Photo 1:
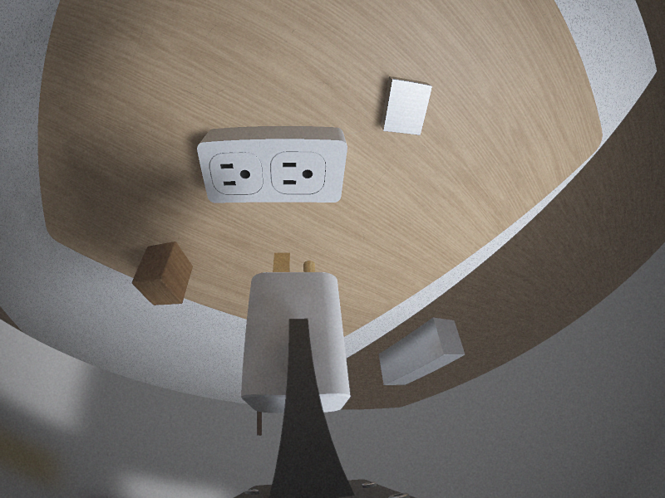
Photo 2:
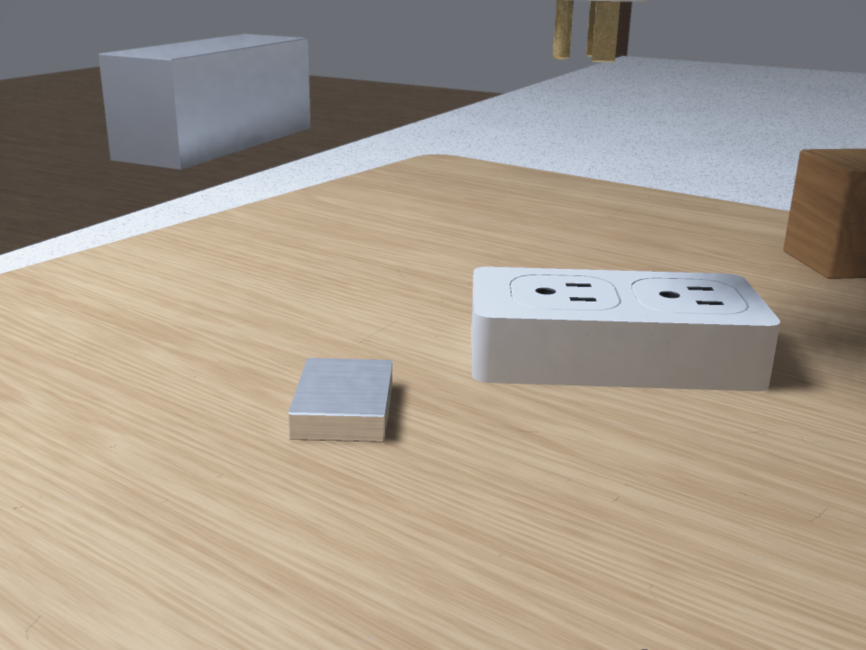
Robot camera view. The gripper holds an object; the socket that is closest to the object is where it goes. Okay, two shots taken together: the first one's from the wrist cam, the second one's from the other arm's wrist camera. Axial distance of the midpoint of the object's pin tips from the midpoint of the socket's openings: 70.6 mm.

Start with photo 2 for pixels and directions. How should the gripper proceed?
It's lined up and straight, so push it straight in.
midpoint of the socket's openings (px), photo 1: (297, 173)
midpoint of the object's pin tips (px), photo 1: (295, 263)
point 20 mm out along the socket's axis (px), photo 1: (297, 192)
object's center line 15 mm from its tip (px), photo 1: (294, 293)
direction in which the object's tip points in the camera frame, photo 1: [-0.08, -0.73, 0.68]
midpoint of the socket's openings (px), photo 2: (564, 291)
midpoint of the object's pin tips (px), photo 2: (581, 58)
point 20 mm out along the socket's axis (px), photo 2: (569, 230)
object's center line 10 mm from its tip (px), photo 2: (584, 21)
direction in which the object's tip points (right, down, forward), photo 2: [-0.02, 0.92, 0.39]
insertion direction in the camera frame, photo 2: [-0.02, 0.92, 0.38]
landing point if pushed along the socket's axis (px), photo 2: (563, 291)
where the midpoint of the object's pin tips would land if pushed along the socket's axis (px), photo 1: (298, 174)
